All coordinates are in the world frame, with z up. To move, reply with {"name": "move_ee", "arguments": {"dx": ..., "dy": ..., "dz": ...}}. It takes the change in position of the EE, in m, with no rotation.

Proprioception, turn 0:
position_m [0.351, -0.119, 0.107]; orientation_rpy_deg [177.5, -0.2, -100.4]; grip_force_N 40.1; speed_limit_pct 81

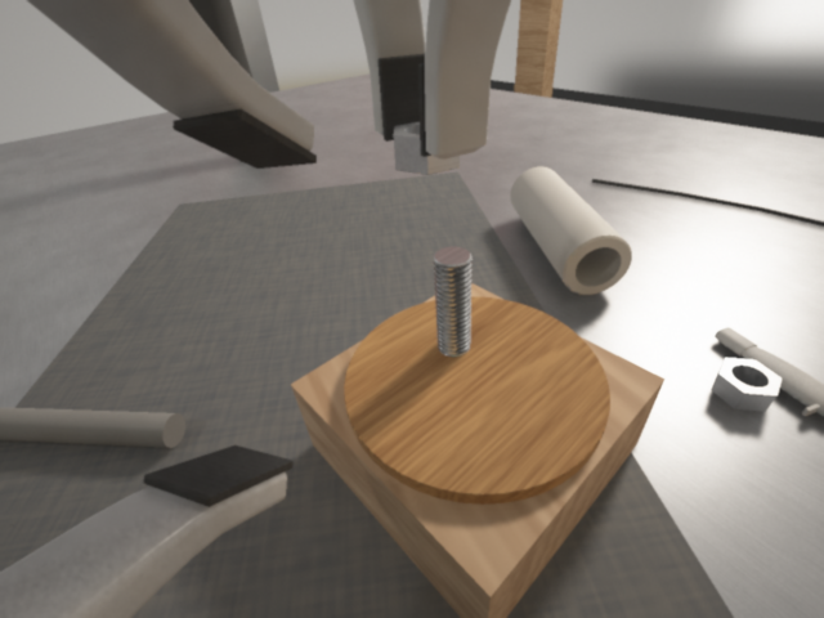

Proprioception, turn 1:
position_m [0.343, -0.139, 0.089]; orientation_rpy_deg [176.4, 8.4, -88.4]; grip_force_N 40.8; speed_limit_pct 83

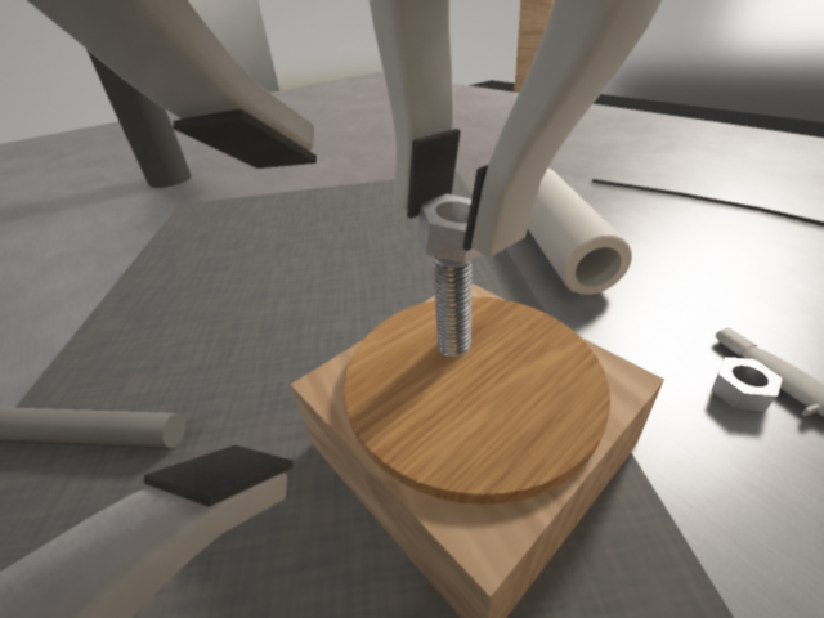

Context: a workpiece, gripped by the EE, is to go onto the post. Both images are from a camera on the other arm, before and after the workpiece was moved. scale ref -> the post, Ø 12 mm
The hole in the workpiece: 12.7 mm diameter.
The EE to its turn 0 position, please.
{"name": "move_ee", "arguments": {"dx": 0.008, "dy": 0.020, "dz": 0.018}}
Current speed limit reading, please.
83%
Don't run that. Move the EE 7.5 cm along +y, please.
{"name": "move_ee", "arguments": {"dx": 0.000, "dy": 0.075, "dz": 0.000}}
